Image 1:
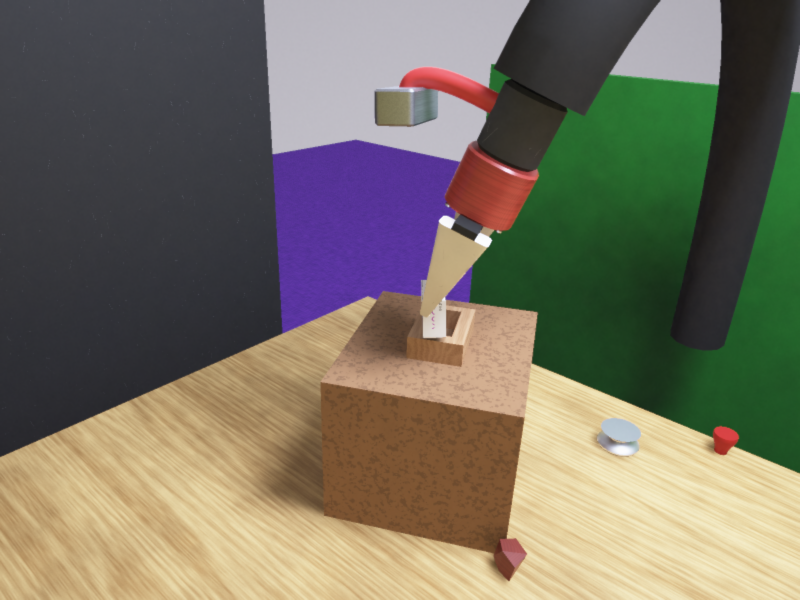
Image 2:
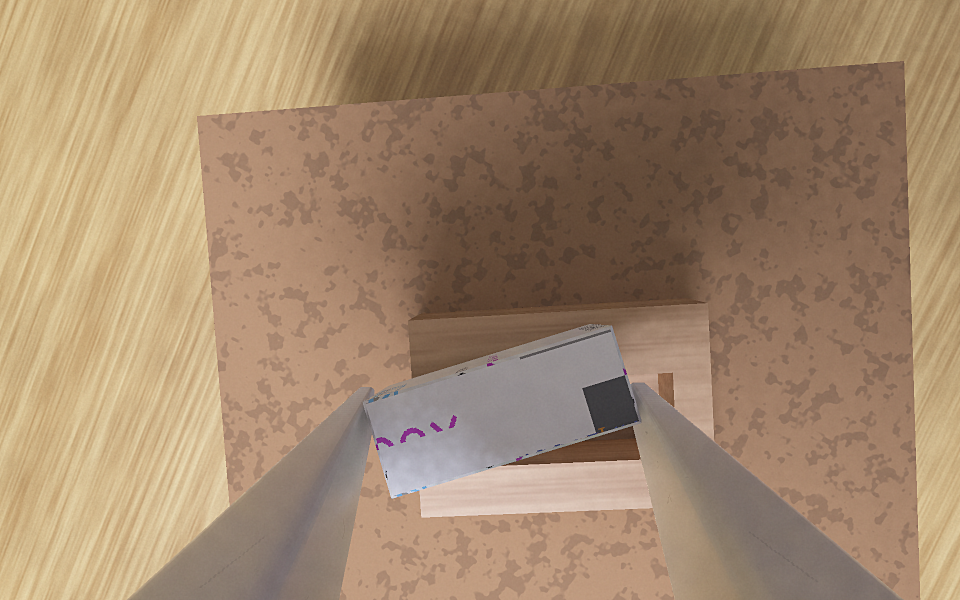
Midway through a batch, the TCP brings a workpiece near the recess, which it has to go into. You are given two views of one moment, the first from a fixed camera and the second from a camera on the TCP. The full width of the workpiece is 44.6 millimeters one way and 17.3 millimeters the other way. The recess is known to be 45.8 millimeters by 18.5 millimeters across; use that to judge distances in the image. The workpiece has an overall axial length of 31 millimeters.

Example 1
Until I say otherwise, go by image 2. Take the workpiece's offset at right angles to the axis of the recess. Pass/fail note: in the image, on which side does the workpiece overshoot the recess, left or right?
Left
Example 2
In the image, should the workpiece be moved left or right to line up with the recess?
Right
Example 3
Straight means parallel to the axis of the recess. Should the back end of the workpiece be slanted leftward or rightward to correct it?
It should be slanted leftward.
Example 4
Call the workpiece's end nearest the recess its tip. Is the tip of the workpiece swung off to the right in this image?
No.
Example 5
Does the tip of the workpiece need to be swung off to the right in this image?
Yes.
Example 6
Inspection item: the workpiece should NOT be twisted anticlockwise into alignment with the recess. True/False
True
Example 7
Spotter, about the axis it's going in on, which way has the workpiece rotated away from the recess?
Counterclockwise
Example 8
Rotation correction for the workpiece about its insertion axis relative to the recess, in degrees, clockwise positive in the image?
+14
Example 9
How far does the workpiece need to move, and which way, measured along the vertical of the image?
6.3 mm toward the bottom
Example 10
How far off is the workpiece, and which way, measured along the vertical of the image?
6.3 mm toward the top
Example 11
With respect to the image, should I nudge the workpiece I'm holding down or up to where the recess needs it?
down
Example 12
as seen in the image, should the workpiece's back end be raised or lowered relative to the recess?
it should be lowered.
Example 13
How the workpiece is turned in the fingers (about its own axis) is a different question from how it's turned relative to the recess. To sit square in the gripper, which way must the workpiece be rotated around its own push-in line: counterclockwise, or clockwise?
It must be rotated clockwise, by 16 degrees.
